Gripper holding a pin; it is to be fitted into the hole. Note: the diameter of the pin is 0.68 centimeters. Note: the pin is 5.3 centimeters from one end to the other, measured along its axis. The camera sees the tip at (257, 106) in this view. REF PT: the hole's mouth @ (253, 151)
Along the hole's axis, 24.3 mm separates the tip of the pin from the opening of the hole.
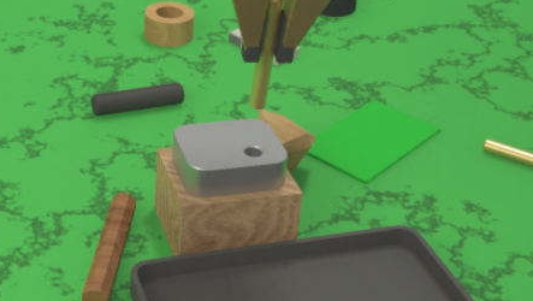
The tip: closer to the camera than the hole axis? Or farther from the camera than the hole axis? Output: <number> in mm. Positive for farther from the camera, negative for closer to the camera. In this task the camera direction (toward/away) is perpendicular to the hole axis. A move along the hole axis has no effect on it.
-3.5
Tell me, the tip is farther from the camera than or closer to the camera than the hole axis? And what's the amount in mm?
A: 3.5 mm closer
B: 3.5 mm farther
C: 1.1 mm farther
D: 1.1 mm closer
A
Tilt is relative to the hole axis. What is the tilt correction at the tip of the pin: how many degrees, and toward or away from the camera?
7° toward the camera
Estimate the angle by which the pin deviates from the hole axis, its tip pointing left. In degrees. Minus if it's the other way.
3
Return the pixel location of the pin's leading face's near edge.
(256, 109)
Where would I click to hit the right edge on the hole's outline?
(262, 152)
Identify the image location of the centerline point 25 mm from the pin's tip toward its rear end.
(265, 56)
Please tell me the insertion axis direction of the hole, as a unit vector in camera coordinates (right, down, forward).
[-0.02, 0.91, 0.42]
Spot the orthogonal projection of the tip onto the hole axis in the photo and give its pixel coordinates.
(257, 101)
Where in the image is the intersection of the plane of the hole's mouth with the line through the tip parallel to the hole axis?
(252, 155)
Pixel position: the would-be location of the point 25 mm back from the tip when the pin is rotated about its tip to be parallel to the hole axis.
(262, 52)
